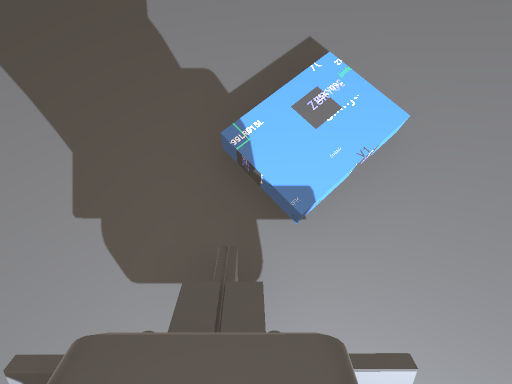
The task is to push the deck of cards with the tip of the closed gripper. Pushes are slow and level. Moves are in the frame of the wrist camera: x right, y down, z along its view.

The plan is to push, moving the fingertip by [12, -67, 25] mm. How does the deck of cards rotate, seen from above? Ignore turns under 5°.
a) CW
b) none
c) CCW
a
